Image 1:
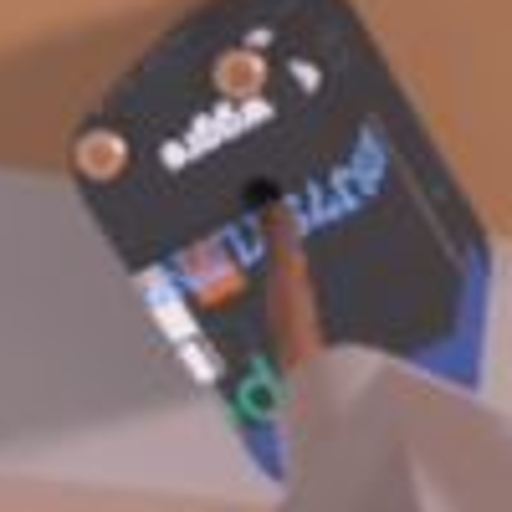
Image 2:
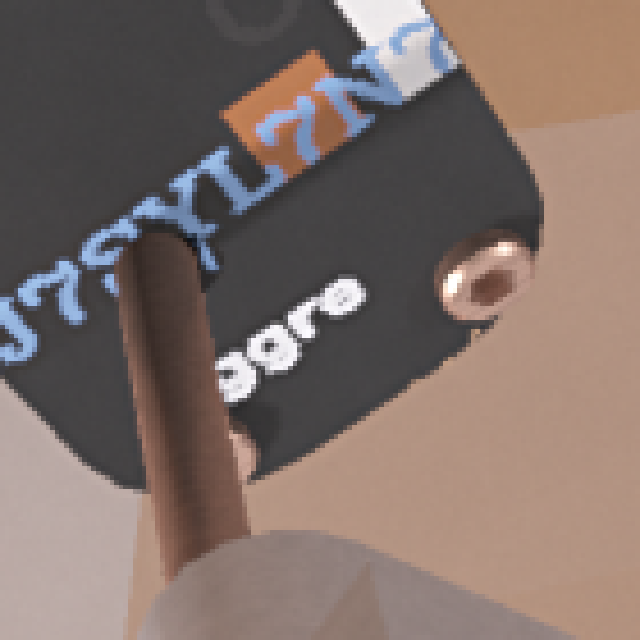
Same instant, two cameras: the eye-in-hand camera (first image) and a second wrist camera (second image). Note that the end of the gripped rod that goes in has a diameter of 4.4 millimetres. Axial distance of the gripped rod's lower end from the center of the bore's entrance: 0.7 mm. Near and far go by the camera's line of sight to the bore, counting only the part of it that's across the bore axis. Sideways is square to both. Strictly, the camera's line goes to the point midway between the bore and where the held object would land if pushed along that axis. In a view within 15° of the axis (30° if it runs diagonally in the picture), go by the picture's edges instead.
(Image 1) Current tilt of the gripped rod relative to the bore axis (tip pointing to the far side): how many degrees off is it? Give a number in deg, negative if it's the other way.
-4.4

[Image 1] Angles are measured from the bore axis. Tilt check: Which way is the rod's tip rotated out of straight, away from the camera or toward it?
The tip is rotated 4.4° toward the camera.

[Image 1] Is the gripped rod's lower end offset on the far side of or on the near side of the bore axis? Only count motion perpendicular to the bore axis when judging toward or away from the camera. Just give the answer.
Far side

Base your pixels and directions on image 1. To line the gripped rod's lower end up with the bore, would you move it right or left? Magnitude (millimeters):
2.3 mm left

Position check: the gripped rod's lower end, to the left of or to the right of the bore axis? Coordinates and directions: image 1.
Right
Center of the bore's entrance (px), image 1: (260, 198)
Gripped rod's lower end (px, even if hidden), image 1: (275, 215)
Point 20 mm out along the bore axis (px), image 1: (227, 262)
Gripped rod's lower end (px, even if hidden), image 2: (153, 262)
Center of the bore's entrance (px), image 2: (178, 271)
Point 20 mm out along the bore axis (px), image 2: (315, 530)
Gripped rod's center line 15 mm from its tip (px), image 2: (182, 419)
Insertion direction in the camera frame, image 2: [-0.35, -0.70, 0.62]
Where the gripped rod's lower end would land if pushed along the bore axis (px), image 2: (149, 254)
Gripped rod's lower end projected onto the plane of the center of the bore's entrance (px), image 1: (276, 213)

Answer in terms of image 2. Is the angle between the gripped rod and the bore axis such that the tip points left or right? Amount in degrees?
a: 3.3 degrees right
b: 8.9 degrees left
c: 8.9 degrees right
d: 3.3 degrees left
c

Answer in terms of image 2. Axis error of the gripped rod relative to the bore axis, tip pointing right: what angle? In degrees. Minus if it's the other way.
8.9

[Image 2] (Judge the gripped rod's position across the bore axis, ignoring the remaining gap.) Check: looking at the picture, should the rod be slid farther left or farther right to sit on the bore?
Farther right

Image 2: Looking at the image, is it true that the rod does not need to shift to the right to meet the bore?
No
